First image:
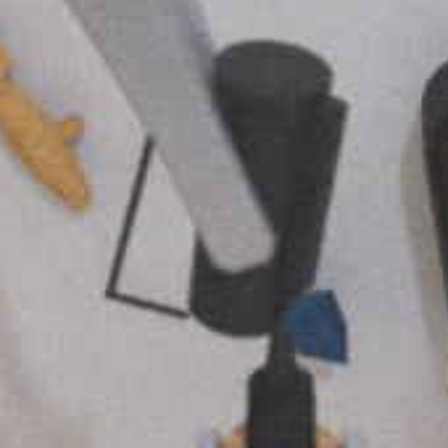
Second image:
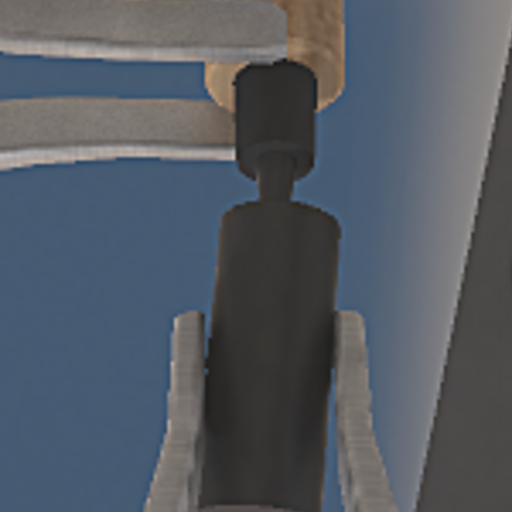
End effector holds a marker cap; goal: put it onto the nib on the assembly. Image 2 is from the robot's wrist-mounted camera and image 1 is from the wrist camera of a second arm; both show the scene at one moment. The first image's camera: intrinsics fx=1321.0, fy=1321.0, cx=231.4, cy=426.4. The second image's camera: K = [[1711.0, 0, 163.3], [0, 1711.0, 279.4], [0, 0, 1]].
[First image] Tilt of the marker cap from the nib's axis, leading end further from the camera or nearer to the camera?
further

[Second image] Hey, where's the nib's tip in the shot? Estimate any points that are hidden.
[275, 218]

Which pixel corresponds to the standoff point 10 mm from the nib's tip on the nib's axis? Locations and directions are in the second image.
[276, 297]

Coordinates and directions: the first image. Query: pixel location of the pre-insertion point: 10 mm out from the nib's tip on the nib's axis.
[281, 266]

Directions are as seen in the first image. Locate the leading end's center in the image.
[238, 307]

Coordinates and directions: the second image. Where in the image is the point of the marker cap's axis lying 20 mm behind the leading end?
[266, 403]

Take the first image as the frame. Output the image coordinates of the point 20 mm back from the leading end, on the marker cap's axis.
[259, 168]

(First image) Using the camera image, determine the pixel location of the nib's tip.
[281, 335]

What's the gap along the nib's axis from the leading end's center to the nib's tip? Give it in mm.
4.0 mm

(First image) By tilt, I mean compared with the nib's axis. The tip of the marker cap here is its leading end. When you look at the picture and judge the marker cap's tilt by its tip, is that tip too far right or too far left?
The tip is too far left.

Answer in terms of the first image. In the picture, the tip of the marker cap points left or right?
left

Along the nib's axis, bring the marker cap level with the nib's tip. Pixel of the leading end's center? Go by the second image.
[280, 192]

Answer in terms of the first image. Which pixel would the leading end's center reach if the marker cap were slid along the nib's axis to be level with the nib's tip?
[239, 334]

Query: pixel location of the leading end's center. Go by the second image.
[280, 224]

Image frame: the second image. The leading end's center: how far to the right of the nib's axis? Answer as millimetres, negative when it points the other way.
+0.5

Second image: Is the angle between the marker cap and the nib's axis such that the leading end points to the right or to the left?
right

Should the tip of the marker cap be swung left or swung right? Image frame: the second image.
It should be swung left.

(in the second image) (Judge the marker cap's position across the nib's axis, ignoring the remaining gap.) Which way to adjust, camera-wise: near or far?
Far.

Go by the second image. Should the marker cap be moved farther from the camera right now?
Yes
